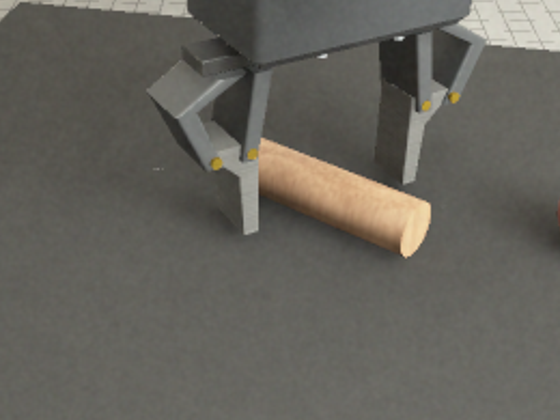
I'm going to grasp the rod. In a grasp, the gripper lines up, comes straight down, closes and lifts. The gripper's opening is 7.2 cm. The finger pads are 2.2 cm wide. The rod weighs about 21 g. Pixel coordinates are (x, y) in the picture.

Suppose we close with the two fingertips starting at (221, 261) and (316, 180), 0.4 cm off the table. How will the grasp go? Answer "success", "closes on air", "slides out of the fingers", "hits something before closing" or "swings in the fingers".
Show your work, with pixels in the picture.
Way in: clear.
The fingers overlap it by 1.9 cm from their tips.
Width at the pads: 2.5 cm
Once gripped, the pads press on it head-on.
Weight: about 21 g
Center of mass: (329, 194), 1.6 cm horizontally from the middle of where it's gripped
The pads can hold that.
Answer: success
